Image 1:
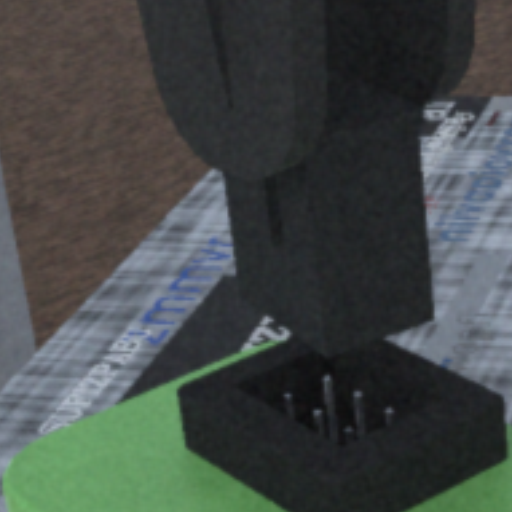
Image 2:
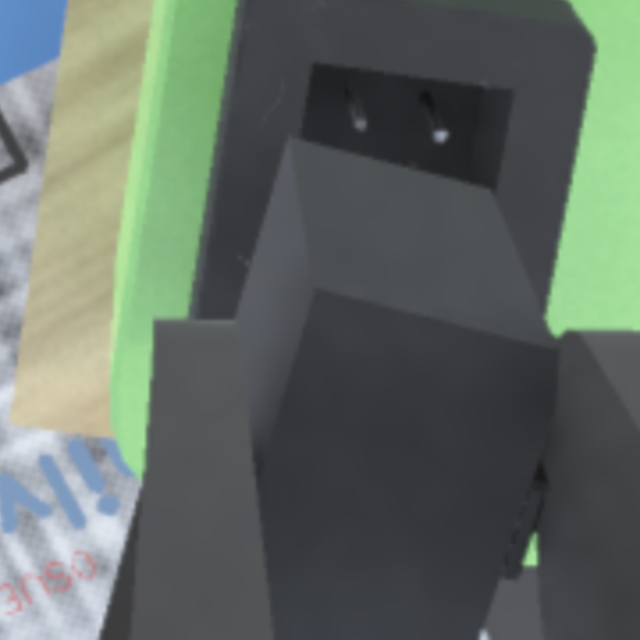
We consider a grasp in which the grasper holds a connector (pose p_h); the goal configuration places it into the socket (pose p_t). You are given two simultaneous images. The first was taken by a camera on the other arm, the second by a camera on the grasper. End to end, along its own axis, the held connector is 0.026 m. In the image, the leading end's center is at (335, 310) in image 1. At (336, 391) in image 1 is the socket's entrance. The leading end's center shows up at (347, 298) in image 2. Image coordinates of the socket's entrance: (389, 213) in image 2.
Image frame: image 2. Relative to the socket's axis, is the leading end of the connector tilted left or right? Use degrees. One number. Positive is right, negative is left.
0
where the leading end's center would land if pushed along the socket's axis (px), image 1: (342, 372)
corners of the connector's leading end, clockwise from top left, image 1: (239, 299), (342, 265), (435, 321), (327, 360)
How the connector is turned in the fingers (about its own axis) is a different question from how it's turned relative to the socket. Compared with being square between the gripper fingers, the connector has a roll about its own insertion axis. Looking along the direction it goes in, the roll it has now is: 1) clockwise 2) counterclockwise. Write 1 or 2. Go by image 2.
1
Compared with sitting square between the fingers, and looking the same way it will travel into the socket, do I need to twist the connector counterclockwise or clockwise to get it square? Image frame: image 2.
counterclockwise
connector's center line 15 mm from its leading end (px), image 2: (368, 403)
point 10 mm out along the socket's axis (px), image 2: (406, 270)
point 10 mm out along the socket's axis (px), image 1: (327, 315)
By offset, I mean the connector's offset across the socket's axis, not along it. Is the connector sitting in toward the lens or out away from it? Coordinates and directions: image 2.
out
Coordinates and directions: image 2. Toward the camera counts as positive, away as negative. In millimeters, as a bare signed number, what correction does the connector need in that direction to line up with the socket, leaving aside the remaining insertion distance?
2
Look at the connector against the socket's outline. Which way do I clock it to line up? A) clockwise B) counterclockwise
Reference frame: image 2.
B
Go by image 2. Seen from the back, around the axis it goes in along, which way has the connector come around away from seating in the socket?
Clockwise
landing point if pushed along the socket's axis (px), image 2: (336, 249)
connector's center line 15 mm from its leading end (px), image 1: (322, 192)
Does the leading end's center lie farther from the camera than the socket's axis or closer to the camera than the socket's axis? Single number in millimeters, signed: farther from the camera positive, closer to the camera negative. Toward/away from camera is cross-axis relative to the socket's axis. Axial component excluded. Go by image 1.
5
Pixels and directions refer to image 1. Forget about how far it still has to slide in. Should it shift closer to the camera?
Yes
